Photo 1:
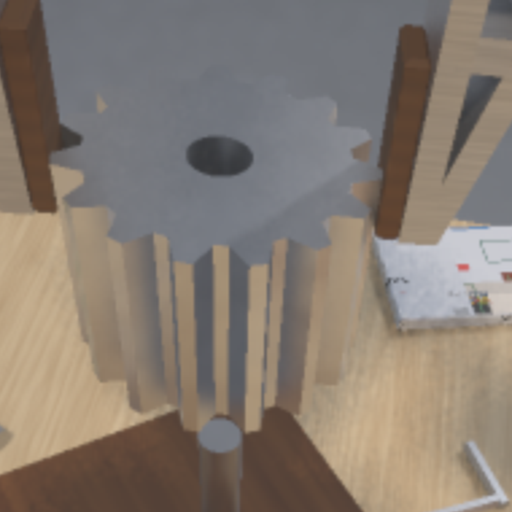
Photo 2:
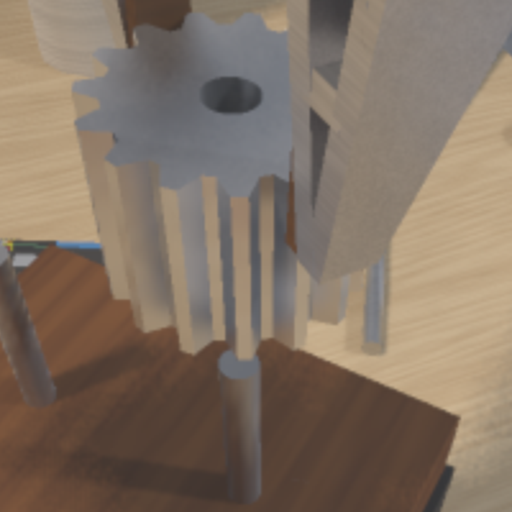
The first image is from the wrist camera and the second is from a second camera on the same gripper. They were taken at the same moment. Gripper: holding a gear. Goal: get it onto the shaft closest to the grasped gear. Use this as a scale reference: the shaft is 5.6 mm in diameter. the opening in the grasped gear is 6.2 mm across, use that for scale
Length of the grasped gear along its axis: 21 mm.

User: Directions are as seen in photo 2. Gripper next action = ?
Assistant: It's lined up and straight, so guide it straight on.
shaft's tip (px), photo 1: [219, 435]
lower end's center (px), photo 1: [220, 329]
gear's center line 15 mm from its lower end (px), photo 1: [219, 214]
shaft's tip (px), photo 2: [239, 363]
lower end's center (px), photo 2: [237, 262]
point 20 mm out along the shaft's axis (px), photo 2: [234, 249]
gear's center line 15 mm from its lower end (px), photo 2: [233, 151]
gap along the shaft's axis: 18 mm
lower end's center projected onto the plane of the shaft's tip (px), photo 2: [241, 363]
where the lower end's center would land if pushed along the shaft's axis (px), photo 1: [220, 433]
